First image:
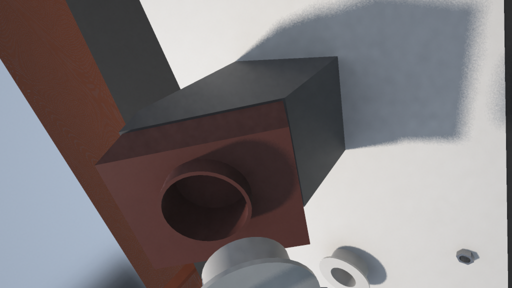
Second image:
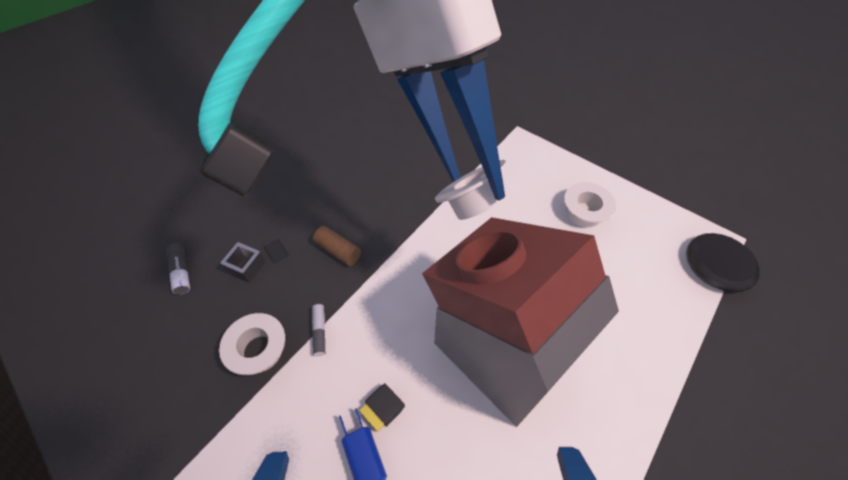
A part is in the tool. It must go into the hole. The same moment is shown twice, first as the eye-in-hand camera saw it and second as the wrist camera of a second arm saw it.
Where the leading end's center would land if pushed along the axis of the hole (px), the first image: (247, 236)
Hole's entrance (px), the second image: (487, 250)
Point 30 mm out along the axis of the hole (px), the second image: (471, 210)
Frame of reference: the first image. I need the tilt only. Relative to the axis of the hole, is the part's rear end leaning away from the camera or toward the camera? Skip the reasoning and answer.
Toward
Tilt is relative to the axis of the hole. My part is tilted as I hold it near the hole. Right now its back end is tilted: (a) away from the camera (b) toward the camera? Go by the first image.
b
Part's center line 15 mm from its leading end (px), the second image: (472, 184)
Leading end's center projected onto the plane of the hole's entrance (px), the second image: (492, 228)
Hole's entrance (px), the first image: (204, 210)
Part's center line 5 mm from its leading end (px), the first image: (249, 280)
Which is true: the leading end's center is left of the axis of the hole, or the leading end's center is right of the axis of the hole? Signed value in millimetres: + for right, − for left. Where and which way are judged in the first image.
21
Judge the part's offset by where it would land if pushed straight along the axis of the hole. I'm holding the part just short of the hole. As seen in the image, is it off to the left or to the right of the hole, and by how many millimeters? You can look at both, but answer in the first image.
To the right, 21 mm
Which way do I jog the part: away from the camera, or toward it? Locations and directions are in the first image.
toward
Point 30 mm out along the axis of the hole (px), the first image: (192, 265)
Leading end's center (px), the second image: (483, 204)
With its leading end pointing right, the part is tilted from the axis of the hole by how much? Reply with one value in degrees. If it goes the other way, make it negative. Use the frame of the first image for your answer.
-13
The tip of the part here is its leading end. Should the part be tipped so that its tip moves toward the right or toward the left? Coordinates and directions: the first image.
Its tip should move toward the right.
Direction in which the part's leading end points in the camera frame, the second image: [0.49, 0.84, 0.22]
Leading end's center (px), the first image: (246, 270)
